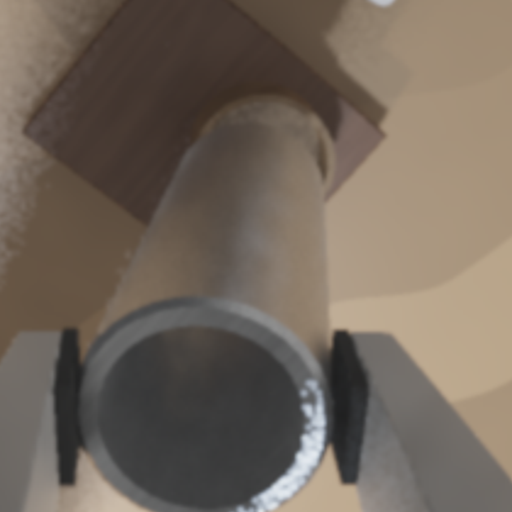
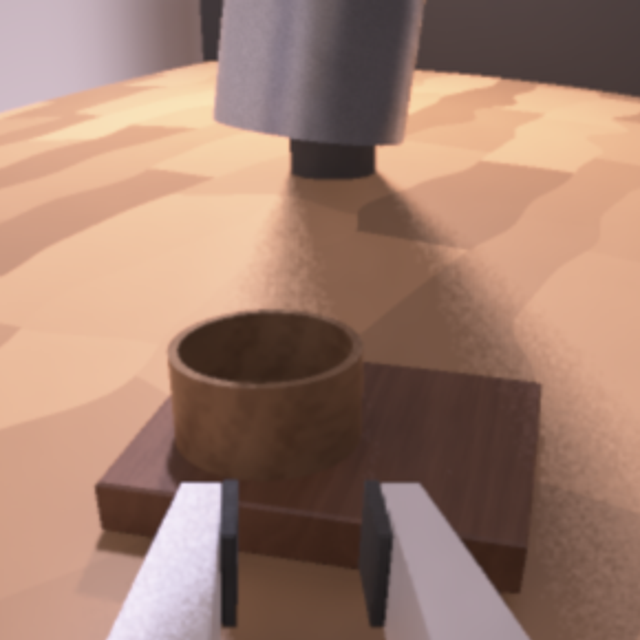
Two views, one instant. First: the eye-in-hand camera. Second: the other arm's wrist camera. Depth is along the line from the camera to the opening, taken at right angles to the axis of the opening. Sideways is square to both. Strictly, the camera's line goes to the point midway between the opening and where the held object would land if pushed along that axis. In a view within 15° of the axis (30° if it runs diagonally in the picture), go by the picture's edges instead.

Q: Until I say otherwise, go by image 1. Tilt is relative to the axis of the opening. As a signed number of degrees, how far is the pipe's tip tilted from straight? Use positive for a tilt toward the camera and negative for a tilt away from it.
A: -4°
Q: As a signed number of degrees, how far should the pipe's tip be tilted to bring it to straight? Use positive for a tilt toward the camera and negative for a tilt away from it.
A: +4°
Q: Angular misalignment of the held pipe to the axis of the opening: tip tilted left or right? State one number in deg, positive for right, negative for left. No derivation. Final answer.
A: 8
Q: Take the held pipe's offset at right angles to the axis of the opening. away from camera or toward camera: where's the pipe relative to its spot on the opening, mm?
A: toward camera, 7 mm
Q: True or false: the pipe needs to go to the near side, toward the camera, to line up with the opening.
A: False
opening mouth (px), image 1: [264, 165]
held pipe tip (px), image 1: [248, 196]
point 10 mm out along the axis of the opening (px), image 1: [268, 174]
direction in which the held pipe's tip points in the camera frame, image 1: [0.15, -0.45, 0.88]
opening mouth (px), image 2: [264, 344]
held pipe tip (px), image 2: [308, 127]
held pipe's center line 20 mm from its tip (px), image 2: [321, 23]
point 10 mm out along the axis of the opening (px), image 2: [263, 299]
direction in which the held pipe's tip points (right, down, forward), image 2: [-0.10, 0.84, 0.54]
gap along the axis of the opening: 45 mm
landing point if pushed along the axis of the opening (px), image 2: [312, 345]
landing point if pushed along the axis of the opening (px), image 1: [234, 148]
